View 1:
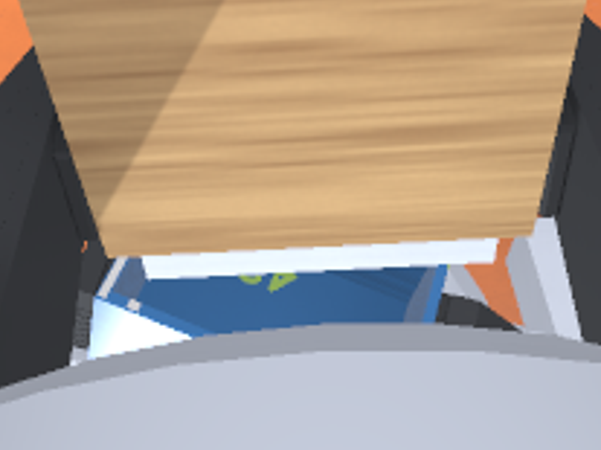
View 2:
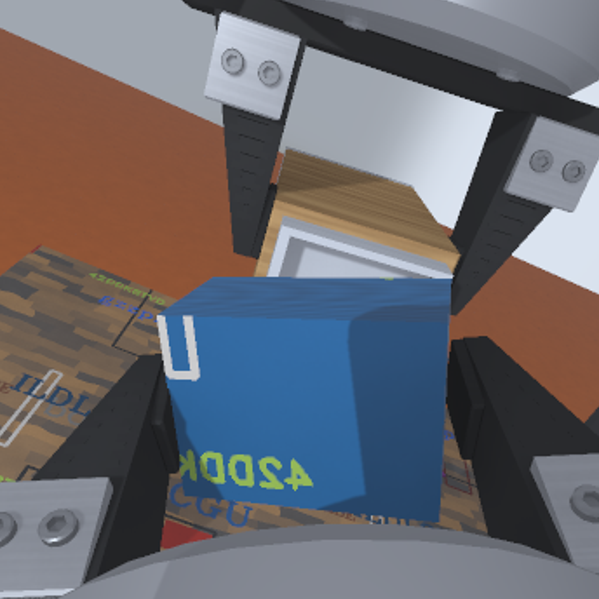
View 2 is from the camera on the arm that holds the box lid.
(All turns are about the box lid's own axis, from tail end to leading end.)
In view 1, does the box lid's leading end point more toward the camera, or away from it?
toward
